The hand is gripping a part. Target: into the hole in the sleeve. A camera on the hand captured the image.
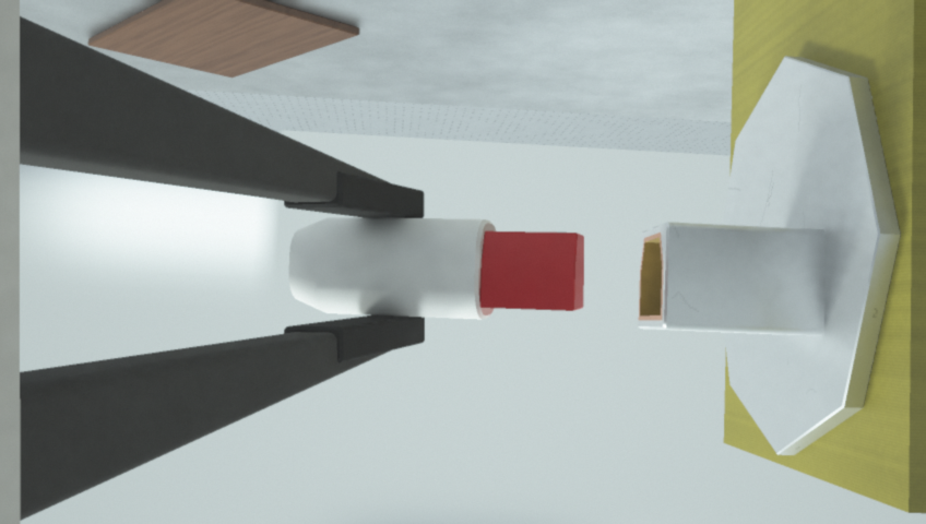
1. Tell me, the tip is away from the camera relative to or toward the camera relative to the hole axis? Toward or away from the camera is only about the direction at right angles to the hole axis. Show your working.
Tip at (580, 271), hole at (651, 277)
Gap along the axis ≈ 14.4 mm
Pushed straight in, it lands at (660, 275)
Its miss has a component of 9.5 px toward the camera
Scale that way ≈ 1.43 px/mm
Offset = 9.5 / 1.43 = 6.6 mm
Final answer: toward
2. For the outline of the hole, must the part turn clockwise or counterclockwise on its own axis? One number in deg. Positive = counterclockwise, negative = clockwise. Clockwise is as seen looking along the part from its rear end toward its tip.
3
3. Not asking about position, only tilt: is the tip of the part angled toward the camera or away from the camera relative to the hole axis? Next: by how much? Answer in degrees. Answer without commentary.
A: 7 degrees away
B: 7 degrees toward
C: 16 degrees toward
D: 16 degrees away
C
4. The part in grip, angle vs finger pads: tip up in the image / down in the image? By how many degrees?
down, 2 degrees
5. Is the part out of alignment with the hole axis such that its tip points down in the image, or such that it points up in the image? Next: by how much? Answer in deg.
up, 1 degree
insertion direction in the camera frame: [1.00, 0.05, 0.05]
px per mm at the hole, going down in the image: 5.5
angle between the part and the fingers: 87 degrees
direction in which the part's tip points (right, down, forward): [0.97, 0.02, -0.23]
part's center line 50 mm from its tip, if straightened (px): (293, 258)
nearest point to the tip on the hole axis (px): (573, 274)
